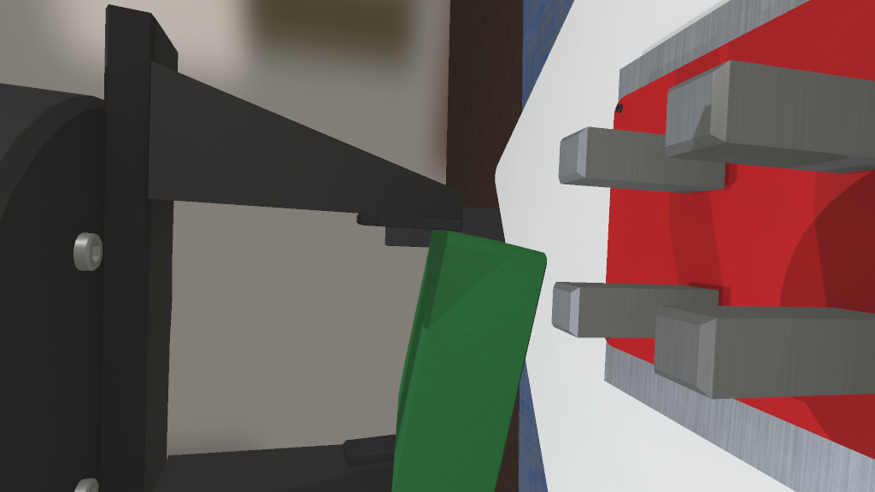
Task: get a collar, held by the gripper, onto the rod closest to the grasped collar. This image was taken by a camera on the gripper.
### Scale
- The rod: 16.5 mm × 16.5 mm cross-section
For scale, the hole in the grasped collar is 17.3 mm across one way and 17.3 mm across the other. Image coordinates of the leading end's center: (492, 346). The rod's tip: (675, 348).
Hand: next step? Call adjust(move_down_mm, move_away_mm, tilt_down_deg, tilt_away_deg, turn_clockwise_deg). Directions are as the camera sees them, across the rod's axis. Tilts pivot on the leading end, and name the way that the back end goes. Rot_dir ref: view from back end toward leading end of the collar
adjust(0.6, -3.6, 11, -4, -3)
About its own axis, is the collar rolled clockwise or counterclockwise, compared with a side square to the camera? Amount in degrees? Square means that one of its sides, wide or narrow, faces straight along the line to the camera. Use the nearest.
clockwise, 15 degrees
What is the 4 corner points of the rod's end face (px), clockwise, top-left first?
(656, 314), (699, 325), (696, 386), (653, 367)
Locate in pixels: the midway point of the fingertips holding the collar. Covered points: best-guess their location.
(448, 334)
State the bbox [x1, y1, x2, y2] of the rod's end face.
[653, 314, 699, 386]
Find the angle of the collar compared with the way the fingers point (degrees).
19 degrees
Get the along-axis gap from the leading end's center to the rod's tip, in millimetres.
41.0 mm
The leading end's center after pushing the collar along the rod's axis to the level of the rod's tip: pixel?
(663, 345)
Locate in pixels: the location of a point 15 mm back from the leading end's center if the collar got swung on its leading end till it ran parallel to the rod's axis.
(422, 346)
